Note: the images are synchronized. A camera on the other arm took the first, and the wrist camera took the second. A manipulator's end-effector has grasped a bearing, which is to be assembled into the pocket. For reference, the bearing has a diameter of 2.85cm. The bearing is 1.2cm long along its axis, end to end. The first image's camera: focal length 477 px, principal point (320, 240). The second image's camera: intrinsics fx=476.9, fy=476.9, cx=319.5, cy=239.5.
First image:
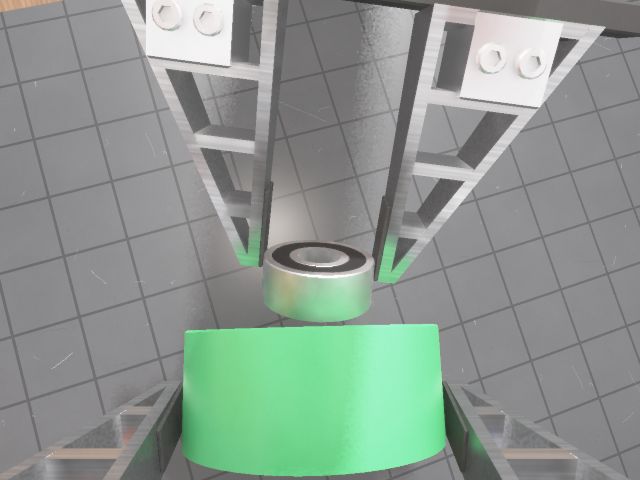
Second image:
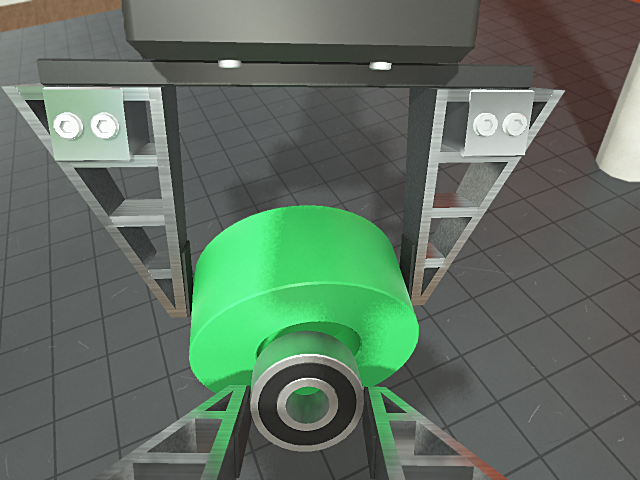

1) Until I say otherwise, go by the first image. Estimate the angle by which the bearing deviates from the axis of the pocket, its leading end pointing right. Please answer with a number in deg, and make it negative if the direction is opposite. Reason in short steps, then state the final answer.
Leading end at (316, 297)
10 mm back along its center line: (318, 261)
If it were straight, that would be at (315, 259)
The difference has a component of 2.8 px right
At about 3.82 px/mm, that's 2.8 / 3.82 = 0.7 mm
Its rear end leans asin(0.7 / 10) = 4° that way, so its leading end points left
Answer: -4

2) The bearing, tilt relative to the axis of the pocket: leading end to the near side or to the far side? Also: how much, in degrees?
far side, 28°

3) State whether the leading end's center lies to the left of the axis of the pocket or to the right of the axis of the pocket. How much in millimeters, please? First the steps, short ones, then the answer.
Leading end at (316, 297), pocket at (309, 327)
Gap along the axis ≈ 7.8 mm
Pushed straight in, it lands at (317, 327)
Its miss has a component of 7.6 px right
Scale that way ≈ 3.84 px/mm
Offset = 7.6 / 3.84 = 2.0 mm
Answer: right, 2.0 mm
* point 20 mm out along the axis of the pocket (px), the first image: (308, 252)
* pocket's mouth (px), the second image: (309, 352)
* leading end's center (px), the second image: (305, 377)
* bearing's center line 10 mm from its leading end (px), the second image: (307, 401)
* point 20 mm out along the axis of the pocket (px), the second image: (319, 422)
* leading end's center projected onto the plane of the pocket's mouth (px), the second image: (302, 352)
